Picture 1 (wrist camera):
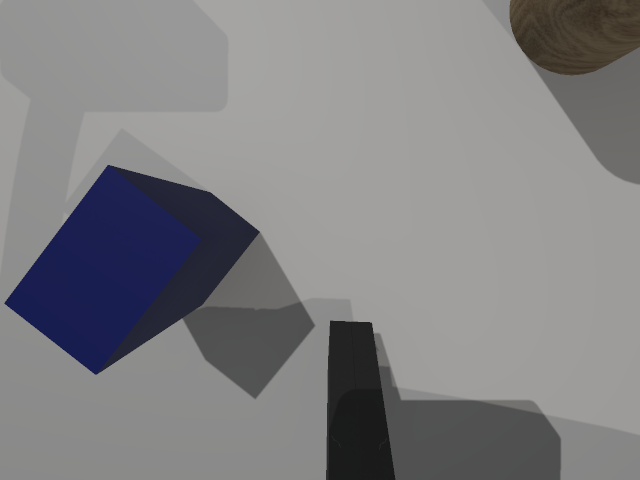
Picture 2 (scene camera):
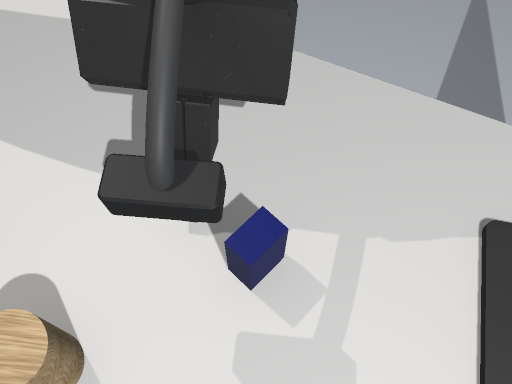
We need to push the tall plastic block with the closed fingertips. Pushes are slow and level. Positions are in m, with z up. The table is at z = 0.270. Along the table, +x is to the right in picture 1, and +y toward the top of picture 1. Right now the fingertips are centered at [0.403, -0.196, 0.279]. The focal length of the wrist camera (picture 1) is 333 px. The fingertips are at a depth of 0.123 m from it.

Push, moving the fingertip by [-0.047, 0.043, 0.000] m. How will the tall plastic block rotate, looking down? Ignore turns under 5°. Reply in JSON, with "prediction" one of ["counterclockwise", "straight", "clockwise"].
{"prediction": "counterclockwise"}

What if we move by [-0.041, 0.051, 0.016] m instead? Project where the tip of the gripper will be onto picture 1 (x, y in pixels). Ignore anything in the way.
[223, 199]
